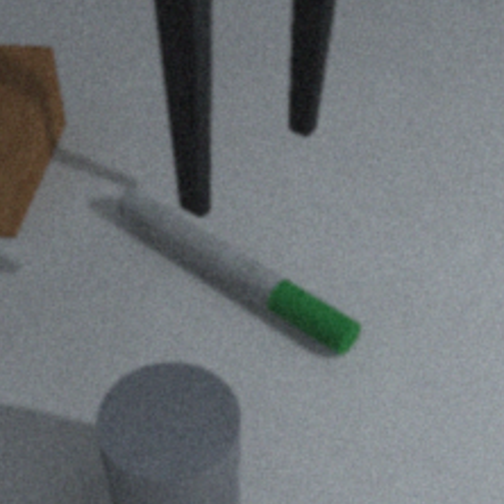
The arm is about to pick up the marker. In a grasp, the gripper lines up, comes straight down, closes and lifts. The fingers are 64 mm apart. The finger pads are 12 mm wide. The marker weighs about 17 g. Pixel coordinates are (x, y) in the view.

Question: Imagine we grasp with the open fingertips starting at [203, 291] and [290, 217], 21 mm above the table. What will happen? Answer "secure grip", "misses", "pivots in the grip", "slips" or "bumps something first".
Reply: misses
